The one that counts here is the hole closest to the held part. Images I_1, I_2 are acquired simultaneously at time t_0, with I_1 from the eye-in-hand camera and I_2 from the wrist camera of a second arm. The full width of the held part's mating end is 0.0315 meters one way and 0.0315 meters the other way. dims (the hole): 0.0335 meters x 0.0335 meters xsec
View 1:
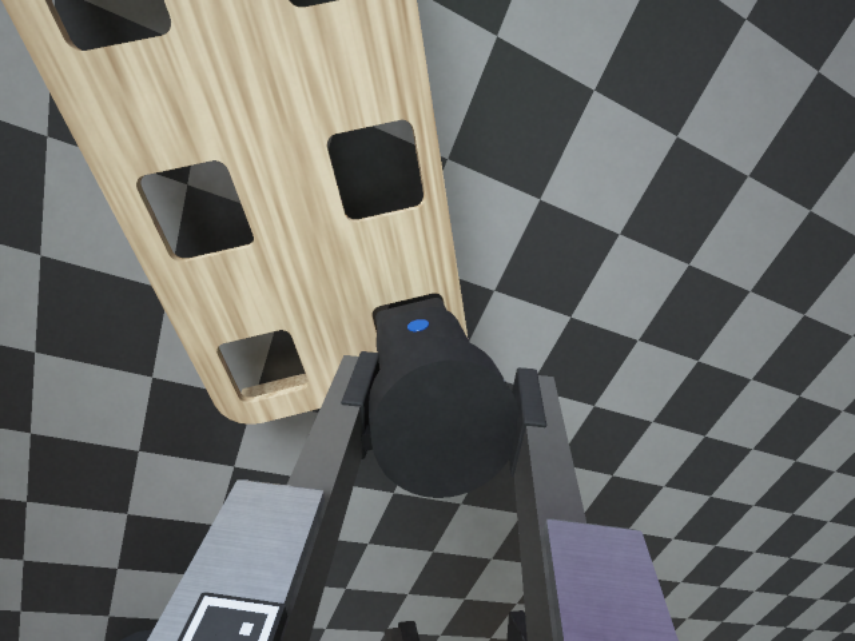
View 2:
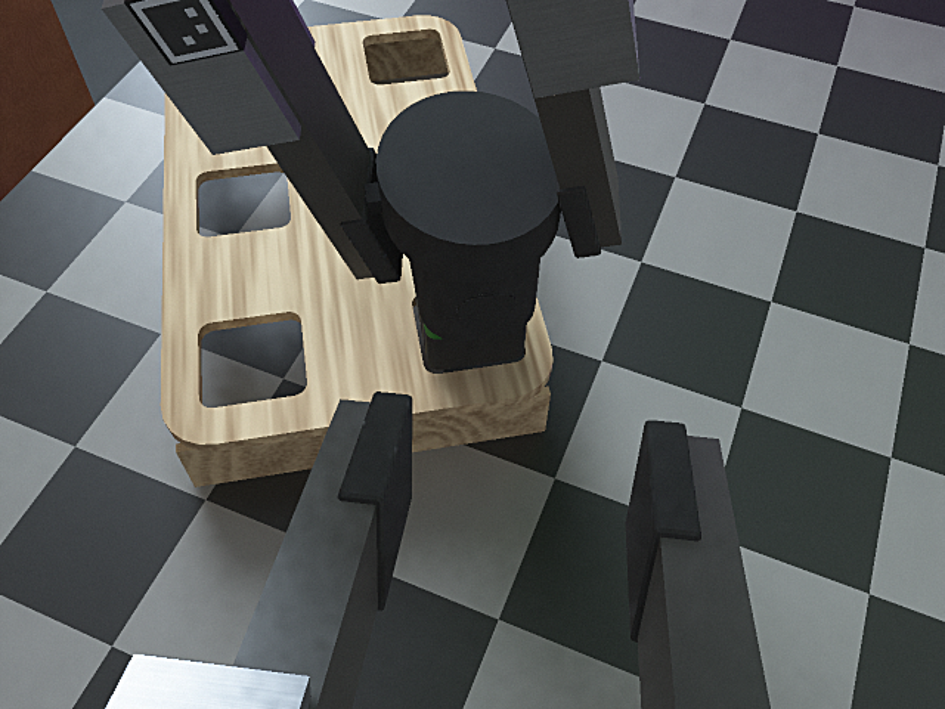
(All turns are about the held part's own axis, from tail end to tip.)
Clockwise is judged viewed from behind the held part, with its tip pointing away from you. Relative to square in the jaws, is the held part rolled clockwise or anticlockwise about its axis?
Anticlockwise
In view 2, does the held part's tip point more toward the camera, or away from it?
Away
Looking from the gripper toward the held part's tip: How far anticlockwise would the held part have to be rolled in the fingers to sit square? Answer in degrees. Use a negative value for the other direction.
-13.9
